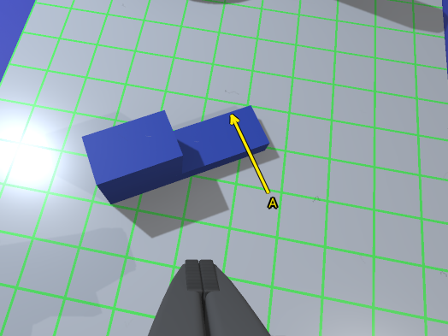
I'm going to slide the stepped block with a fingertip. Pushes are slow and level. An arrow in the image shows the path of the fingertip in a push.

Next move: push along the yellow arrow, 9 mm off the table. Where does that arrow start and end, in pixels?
From (268, 192) to (231, 115)

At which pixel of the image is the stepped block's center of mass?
(159, 155)

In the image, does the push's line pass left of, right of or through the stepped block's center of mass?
Right of it

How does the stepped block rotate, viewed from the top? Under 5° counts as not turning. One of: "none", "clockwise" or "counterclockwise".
counterclockwise
